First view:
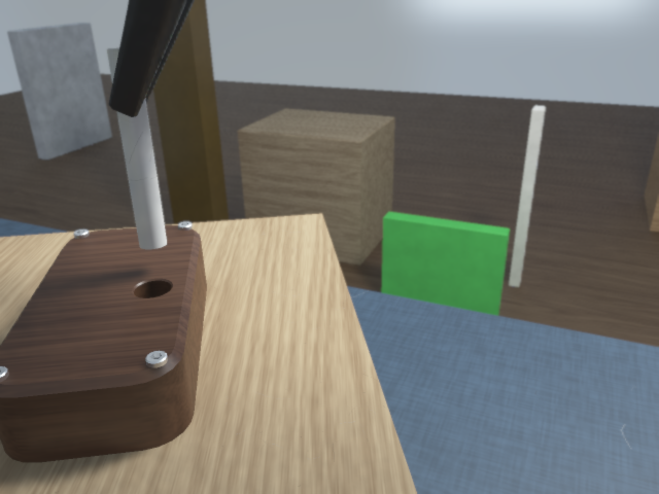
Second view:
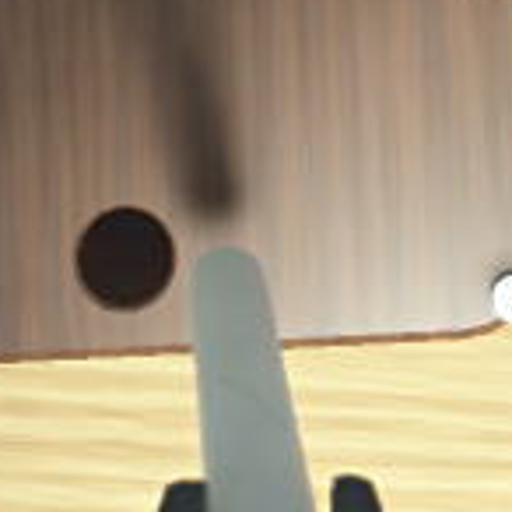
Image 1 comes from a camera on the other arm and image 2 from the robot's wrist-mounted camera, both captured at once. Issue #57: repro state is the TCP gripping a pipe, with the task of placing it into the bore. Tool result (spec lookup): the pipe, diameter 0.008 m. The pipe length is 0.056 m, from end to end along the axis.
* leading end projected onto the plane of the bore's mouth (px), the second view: [229, 253]
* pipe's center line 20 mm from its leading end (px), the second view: [241, 382]
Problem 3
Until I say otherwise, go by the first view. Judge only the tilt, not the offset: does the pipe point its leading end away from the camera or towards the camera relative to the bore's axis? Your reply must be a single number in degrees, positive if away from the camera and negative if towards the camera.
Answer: -5
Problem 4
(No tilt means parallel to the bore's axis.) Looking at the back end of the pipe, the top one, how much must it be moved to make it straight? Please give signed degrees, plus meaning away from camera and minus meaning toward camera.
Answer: -5°
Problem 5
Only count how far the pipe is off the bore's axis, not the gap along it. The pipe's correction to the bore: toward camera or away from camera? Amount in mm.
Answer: Toward camera, 11.2 mm.
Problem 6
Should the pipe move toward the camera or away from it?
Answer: toward
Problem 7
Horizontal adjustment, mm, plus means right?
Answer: -2.3 mm
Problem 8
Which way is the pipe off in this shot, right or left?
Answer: It's off to the right.
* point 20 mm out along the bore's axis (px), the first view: [141, 224]
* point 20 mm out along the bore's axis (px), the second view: [100, 345]
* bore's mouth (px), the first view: [152, 288]
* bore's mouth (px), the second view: [124, 258]
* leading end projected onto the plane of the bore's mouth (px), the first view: [157, 269]
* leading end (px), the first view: [153, 244]
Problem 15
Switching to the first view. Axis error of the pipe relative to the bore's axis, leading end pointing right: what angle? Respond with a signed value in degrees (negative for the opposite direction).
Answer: -1
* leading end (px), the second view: [227, 286]
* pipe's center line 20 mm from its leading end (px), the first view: [143, 179]
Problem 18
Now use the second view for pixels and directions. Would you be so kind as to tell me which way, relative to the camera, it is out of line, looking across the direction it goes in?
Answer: Toward the camera
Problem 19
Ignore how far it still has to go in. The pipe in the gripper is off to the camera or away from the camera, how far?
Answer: To the camera, 2.4 mm.
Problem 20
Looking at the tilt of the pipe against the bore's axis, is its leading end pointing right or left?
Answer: left
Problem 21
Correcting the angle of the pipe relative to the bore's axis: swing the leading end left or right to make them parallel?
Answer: right
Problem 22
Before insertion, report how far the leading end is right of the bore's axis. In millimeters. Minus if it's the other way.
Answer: 11.2
